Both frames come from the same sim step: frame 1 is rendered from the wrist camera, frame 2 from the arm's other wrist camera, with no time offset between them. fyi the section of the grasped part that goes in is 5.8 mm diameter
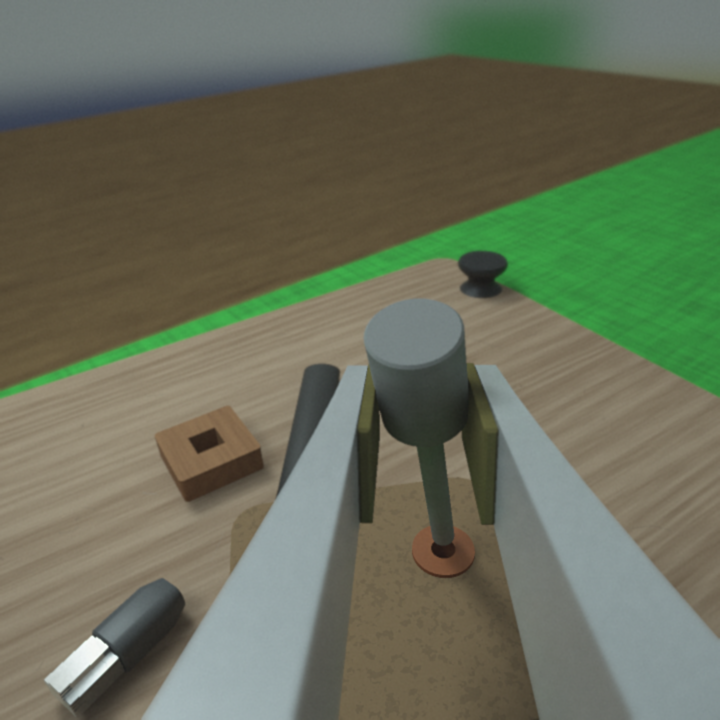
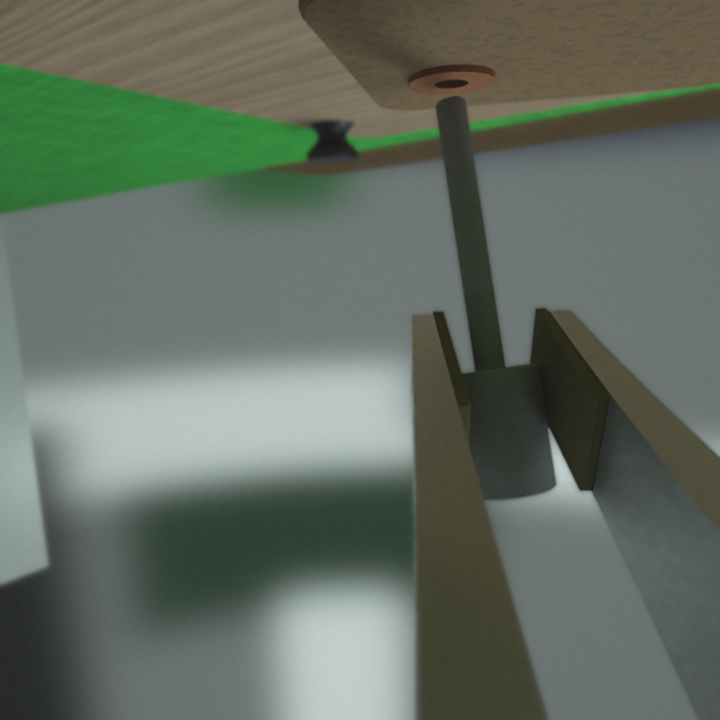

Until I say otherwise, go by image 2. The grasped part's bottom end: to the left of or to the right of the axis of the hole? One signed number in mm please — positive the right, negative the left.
-0.2
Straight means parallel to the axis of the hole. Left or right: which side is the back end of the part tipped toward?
Right
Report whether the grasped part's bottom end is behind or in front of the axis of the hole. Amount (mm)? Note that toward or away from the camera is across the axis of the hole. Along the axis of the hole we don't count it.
behind, 1.7 mm
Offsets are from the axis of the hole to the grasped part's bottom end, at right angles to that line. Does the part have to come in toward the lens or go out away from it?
in
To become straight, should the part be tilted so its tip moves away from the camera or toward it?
It should be tilted so its tip moves toward the camera.
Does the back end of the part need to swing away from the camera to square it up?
Yes
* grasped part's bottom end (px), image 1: (443, 535)
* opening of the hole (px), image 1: (443, 548)
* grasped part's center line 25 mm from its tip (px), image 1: (435, 483)
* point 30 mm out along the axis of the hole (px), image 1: (447, 463)
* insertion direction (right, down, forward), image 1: [0.04, 0.83, 0.56]
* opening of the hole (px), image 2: (451, 84)
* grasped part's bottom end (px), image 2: (450, 102)
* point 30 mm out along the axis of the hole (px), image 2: (452, 247)
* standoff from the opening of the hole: 2.9 mm
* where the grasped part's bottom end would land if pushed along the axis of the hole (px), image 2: (450, 86)
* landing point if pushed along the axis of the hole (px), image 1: (442, 543)
